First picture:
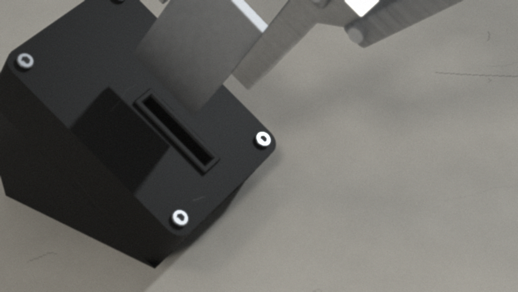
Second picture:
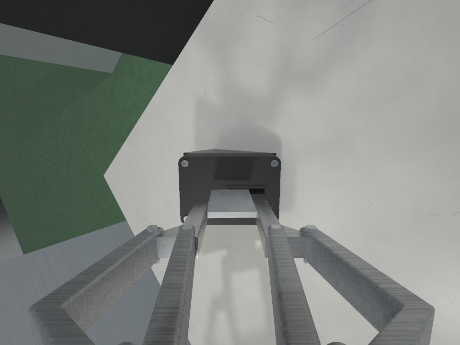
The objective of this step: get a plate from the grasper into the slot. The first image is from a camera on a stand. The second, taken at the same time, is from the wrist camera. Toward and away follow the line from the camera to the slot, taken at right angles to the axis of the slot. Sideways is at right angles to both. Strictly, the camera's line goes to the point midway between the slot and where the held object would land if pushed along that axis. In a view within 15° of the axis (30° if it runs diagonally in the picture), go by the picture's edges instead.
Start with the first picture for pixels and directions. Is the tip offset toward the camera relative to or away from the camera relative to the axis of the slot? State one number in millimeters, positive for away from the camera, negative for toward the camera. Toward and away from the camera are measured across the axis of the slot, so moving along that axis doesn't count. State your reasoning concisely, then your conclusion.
The first picture: tip at (165, 82), slot at (178, 129)
The second picture: tip at (230, 191), slot at (246, 191)
Let g be the gap along the axis, d the offset away from the first picture's camera, and s the offset to the right in the first picture
s ≈ -12.5 mm
In the first picture it looks 9.6 mm out along the axis: 0.58 g + 0.81 d + 0.02 s = 9.6
In the second picture it looks -2.5 mm out along the axis: 0.26 g - 0.96 d + 0.04 s = -2.5
Solving: g = 10.2 mm, d = 4.8 mm
So: 4.8

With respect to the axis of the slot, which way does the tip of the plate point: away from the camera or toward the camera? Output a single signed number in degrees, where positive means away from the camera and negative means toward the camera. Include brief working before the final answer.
If it were straight, the plate would be seen about 37° from end-on
It's seen about 37° from end-on
Its tail end leans 37 - 37 = 0°
So: 0

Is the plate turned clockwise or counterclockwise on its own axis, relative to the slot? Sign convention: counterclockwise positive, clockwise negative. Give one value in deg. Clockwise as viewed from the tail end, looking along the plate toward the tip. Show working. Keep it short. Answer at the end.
Across its tip, its midline runs from (135, 51) to (195, 113)
Matched to the slot, that would run from (135, 51) to (195, 113)
So it's rolled about 0°
So: 0
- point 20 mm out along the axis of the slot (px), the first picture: (200, 100)
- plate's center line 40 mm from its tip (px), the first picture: (216, 18)
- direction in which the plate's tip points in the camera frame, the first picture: [-0.44, 0.43, 0.79]
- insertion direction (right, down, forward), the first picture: [-0.42, 0.45, 0.79]
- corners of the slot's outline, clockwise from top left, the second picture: (228, 188), (264, 188), (264, 194), (228, 194)
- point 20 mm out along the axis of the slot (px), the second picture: (248, 198)
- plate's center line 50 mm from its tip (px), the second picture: (232, 213)
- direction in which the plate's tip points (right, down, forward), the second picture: [-0.03, -0.18, 0.98]
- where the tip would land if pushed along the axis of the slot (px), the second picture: (230, 188)
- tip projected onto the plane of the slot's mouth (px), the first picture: (154, 97)

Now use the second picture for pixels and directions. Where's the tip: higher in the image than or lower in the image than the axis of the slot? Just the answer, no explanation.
higher

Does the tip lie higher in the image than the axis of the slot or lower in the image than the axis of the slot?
higher
